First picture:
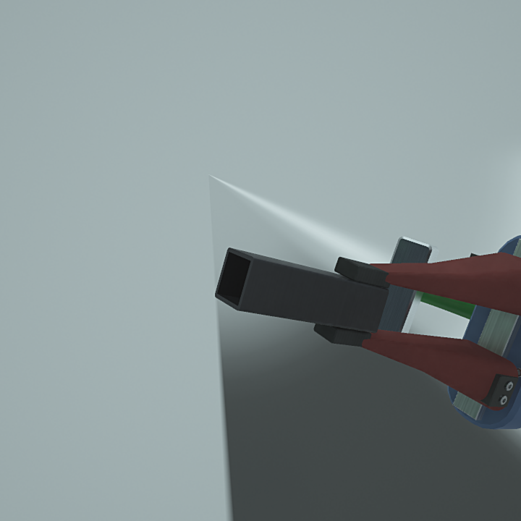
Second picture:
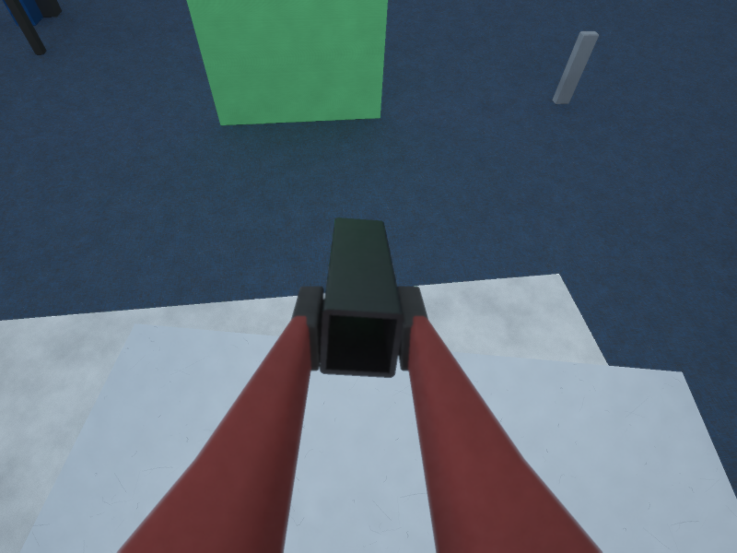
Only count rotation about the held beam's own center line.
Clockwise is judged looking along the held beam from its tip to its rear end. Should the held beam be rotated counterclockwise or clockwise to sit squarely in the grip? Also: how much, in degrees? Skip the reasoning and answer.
4.8 degrees clockwise

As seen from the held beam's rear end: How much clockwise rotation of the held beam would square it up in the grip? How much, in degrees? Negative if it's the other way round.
-4.8

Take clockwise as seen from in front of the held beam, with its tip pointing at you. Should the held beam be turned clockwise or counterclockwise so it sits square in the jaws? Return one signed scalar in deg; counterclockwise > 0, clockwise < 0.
-4.8
